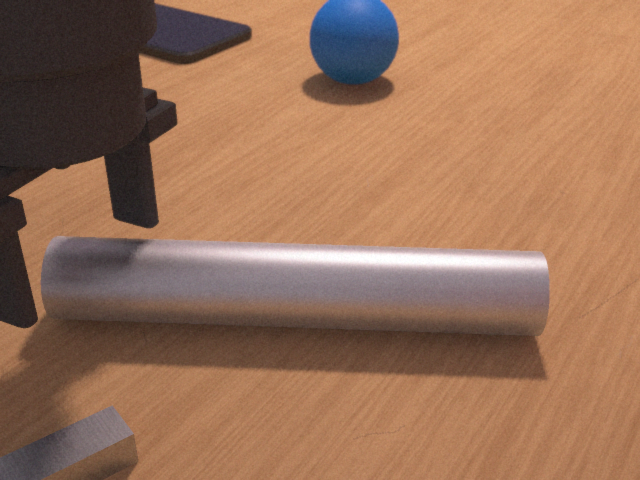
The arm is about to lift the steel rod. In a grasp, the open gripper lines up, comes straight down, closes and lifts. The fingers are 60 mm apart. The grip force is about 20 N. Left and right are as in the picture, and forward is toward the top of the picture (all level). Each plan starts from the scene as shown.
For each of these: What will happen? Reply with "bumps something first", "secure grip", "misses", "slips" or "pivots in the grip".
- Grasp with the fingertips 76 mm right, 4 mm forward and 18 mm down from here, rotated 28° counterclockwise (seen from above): secure grip
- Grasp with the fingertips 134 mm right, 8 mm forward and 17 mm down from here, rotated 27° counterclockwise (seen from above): pivots in the grip
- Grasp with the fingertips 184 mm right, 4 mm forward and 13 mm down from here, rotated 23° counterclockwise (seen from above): misses
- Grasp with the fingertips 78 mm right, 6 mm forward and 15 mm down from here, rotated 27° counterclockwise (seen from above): secure grip
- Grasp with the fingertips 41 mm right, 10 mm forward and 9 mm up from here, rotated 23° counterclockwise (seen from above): misses
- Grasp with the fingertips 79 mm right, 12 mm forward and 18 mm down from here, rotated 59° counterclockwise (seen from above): bumps something first
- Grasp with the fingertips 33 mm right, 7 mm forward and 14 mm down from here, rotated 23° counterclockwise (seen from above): pivots in the grip
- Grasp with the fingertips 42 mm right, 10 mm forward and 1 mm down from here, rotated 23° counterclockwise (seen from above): slips
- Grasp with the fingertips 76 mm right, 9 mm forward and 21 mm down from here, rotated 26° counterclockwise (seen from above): secure grip
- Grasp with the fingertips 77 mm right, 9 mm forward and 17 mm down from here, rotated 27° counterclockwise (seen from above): secure grip
